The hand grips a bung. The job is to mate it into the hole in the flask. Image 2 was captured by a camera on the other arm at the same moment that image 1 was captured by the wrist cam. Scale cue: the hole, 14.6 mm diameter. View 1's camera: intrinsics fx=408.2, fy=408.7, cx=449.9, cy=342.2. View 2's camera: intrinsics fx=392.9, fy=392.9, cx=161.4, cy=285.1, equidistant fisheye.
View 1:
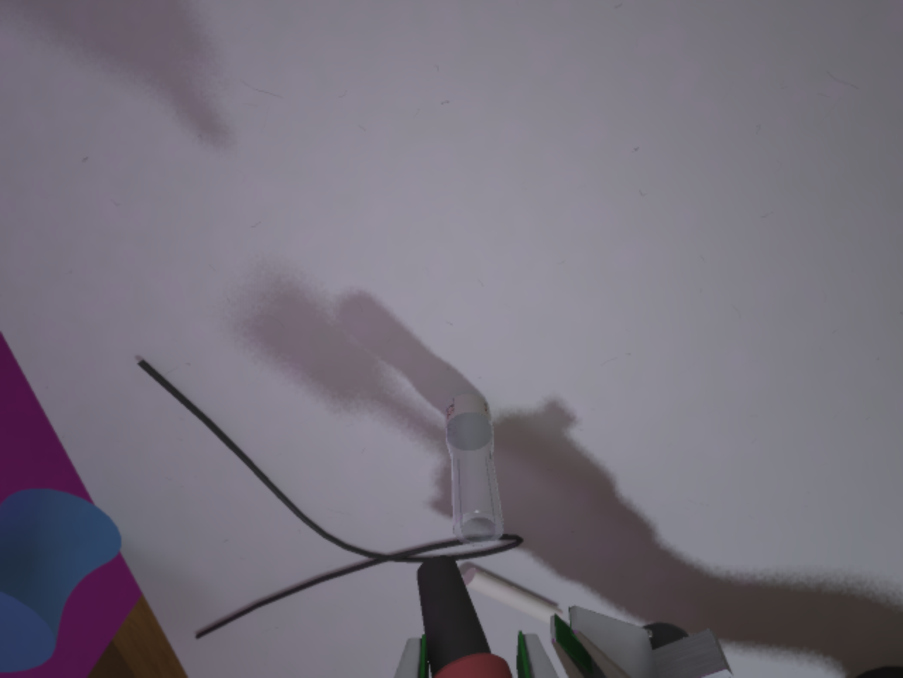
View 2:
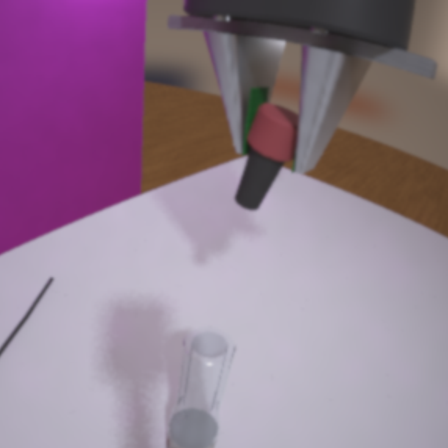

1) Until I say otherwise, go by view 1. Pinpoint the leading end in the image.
(436, 569)
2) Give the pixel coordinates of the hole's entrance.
(478, 529)
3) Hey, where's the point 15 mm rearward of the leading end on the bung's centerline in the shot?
(451, 625)
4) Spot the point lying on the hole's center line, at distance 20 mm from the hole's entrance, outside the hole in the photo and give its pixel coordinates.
(482, 575)
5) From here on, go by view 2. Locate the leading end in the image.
(247, 202)
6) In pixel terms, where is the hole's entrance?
(209, 344)
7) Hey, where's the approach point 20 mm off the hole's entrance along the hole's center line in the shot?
(216, 306)
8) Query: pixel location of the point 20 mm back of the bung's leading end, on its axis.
(264, 162)
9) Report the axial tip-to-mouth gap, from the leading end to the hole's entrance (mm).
44.2
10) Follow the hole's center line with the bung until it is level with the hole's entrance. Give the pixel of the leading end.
(232, 286)
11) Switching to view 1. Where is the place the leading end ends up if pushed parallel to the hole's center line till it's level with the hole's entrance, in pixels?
(438, 459)
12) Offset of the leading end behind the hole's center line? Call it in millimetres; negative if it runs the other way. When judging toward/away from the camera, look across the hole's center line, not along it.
-38.7
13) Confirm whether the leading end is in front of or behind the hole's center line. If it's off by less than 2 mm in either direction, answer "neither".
In front
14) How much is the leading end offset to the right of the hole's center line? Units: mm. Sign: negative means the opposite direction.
-14.5
